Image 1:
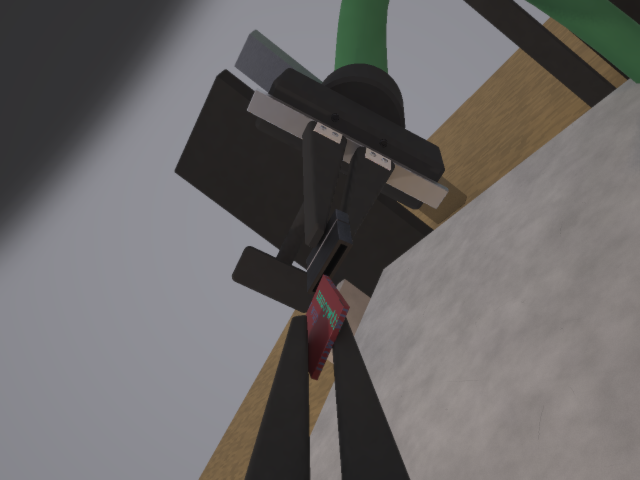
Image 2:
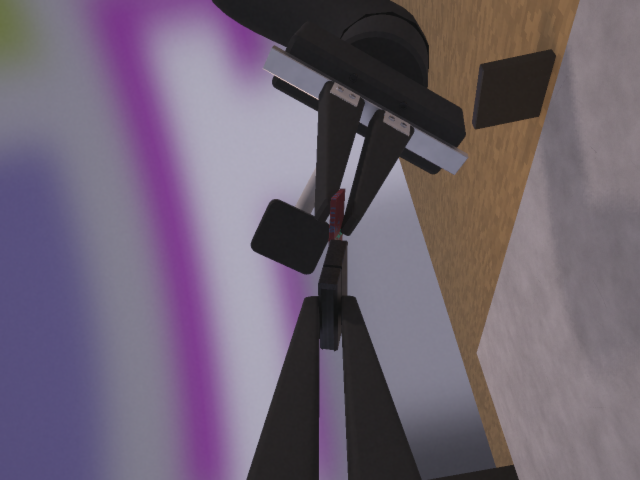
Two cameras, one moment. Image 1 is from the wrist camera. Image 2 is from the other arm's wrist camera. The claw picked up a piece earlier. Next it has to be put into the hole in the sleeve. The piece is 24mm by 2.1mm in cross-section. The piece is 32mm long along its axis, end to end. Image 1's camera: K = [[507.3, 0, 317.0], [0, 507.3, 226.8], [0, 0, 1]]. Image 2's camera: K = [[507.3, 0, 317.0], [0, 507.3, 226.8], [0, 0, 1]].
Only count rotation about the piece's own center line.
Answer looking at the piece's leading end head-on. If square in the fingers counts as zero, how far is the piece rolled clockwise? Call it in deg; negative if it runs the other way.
-26

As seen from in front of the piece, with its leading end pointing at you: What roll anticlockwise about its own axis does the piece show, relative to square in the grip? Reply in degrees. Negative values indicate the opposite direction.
26
